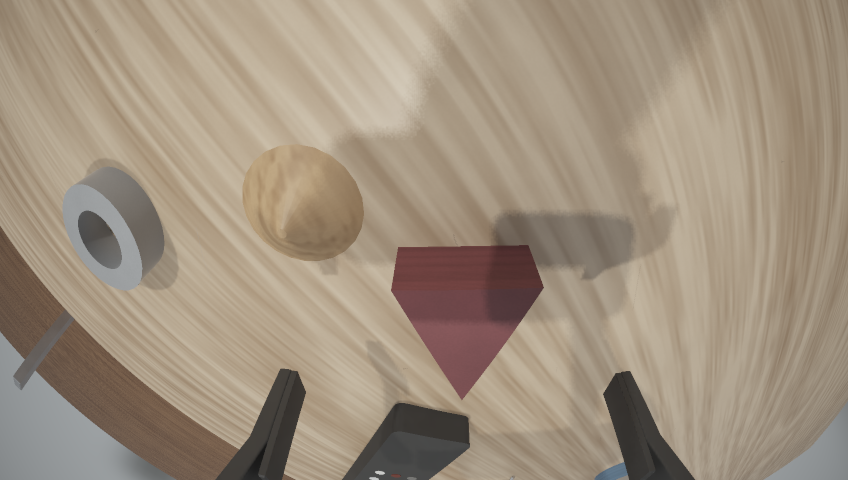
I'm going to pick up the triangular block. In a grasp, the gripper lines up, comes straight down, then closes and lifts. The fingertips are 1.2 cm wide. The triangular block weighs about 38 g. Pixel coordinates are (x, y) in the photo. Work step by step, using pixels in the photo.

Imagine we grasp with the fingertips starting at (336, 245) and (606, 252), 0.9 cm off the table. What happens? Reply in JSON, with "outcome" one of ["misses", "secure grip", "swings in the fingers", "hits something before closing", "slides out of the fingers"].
Way in: a finger hits the cone at (316, 233).
Answer: {"outcome": "hits something before closing"}
